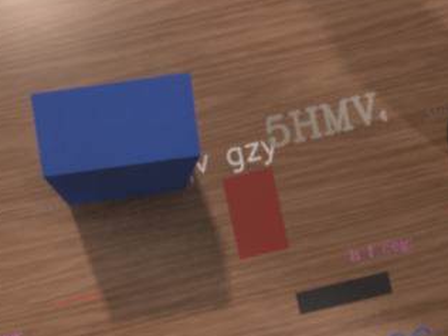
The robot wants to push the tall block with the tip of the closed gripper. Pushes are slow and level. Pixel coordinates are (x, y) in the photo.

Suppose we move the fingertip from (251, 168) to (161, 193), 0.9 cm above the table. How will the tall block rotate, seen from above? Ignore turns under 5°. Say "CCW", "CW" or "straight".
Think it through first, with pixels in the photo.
In the photo, it goes mostly left.
The center of mass is at (120, 149). Projected to the push's height, it's at (122, 163).
The push's line passes below the center of mass.
Pushing left, below the center of mass, turns it clockwise.
Answer: CW
